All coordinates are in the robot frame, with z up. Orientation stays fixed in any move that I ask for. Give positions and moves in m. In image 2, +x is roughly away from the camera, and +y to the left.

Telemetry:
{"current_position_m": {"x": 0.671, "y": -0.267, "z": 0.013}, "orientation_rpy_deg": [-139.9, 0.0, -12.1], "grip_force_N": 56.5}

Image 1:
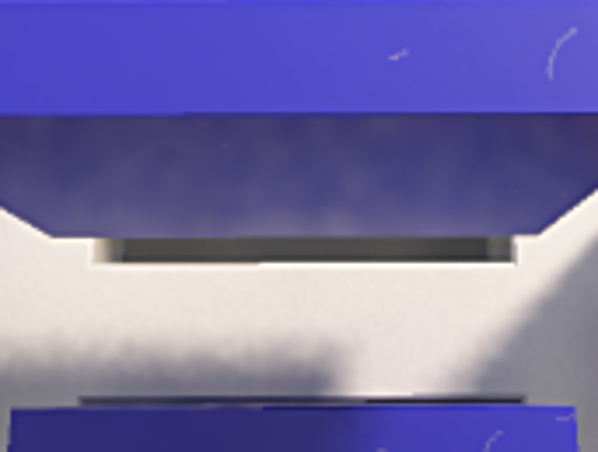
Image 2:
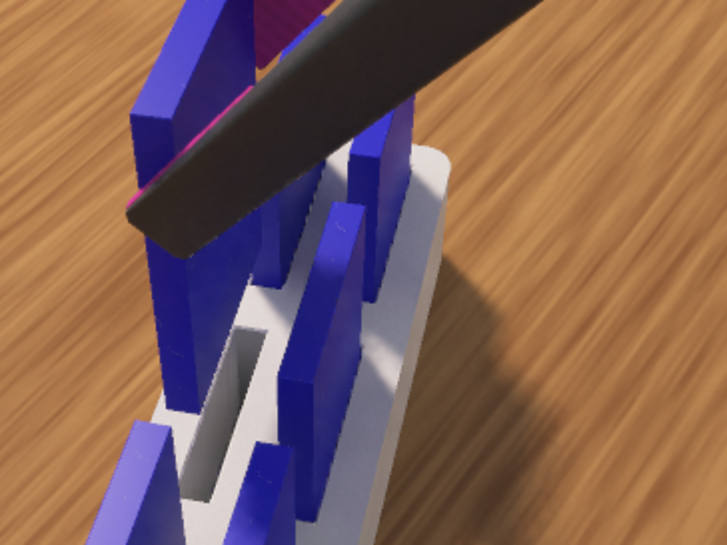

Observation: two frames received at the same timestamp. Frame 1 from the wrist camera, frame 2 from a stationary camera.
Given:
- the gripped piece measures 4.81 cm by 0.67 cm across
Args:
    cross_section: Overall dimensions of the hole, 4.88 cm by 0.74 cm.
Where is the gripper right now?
{"x": 0.671, "y": -0.267, "z": 0.013}
